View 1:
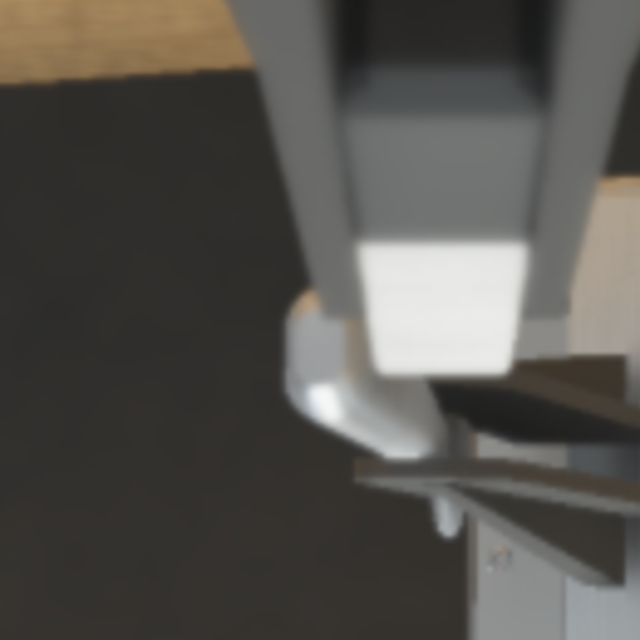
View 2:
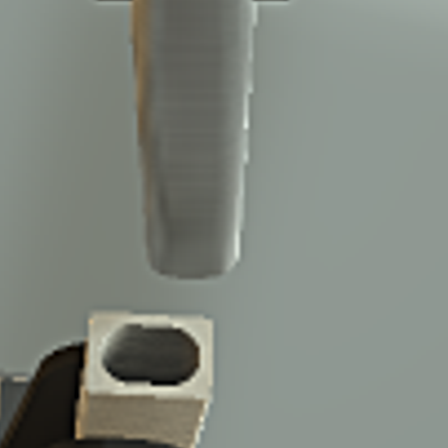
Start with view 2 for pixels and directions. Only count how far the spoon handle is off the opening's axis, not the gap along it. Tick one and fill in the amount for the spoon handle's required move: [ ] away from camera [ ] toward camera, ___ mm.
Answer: Toward camera, 11 mm
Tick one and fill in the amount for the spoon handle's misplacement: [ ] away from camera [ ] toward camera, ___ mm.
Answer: Away from camera, 11 mm
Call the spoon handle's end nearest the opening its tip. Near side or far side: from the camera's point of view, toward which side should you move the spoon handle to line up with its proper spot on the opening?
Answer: Near side
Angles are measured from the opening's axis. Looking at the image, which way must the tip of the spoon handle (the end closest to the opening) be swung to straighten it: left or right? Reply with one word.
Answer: left
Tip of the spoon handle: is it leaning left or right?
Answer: Right.
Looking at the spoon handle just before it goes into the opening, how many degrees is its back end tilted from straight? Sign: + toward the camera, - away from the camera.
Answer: +6°
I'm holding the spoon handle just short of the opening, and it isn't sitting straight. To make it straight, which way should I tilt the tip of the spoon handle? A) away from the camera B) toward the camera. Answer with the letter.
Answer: B
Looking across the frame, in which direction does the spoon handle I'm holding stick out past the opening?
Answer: To the right.
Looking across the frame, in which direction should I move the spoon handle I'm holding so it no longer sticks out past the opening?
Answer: To the left.
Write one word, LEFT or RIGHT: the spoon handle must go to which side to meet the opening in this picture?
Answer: LEFT
